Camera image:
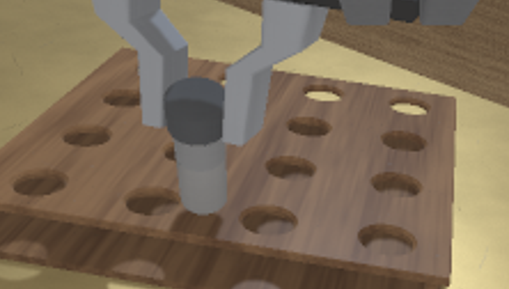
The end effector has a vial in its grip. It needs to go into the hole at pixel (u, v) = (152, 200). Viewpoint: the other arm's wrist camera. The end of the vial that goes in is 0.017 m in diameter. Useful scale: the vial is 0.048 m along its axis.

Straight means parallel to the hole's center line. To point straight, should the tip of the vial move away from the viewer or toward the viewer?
toward
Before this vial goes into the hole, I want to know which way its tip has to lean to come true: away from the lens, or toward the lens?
Toward the lens
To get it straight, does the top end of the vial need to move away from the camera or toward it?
Away
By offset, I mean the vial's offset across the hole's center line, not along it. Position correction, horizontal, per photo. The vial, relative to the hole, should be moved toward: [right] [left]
Left
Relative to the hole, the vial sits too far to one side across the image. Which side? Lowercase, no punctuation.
right
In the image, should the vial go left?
Yes
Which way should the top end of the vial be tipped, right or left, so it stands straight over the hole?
It should be tipped right.
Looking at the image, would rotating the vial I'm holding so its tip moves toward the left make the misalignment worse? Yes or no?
No
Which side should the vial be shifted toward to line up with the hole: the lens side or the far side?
the far side
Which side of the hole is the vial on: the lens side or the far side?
the lens side
